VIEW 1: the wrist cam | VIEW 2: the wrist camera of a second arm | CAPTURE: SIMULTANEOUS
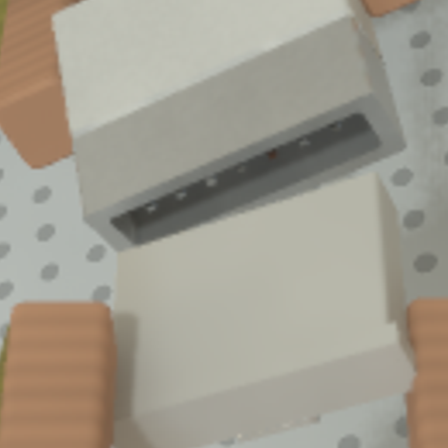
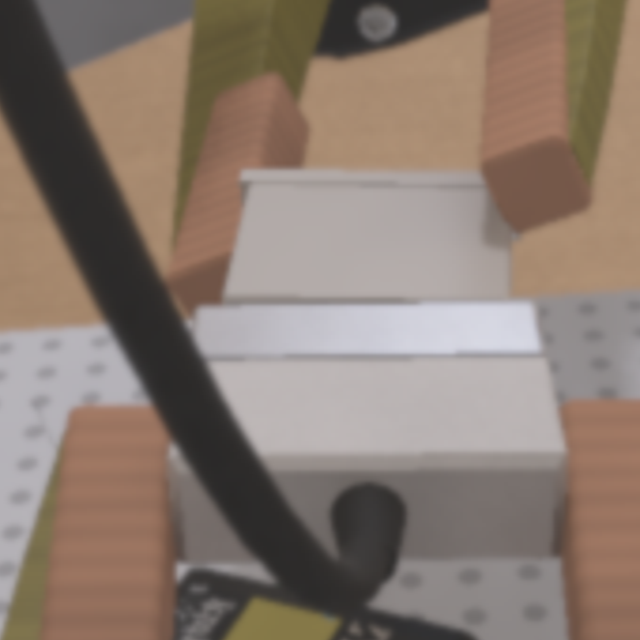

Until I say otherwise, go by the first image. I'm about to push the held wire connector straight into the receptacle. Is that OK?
Not yet. Tilt the held wire connector's rear end 9 deg to the right and 10 deg away from the viewer, pivoting on its leading end. Then push it straight in.

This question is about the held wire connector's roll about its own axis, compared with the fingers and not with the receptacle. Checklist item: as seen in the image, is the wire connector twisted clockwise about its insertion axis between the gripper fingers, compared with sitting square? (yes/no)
No

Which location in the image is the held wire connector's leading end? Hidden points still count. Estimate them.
(255, 231)

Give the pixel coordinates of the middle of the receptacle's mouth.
(245, 183)

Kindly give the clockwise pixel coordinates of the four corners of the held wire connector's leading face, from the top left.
(115, 251), (376, 168), (399, 211), (144, 289)

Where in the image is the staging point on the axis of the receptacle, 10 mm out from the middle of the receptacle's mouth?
(265, 278)

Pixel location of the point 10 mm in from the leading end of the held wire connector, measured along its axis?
(256, 321)

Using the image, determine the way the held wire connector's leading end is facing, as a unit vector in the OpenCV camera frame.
[-0.02, -0.81, 0.58]

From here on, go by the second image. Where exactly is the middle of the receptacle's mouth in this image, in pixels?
(366, 355)

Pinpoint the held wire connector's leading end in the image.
(366, 326)

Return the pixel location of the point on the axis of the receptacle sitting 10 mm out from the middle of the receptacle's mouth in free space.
(365, 301)

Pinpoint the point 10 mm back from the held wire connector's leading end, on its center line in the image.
(375, 255)

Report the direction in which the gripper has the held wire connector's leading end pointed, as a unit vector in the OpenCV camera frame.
[-0.07, 0.71, -0.70]

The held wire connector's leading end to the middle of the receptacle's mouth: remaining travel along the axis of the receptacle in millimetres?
5.2 mm

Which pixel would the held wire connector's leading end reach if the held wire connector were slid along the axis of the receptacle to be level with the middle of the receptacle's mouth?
(366, 354)

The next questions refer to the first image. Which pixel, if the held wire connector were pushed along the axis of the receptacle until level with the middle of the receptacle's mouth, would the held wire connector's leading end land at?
(244, 182)
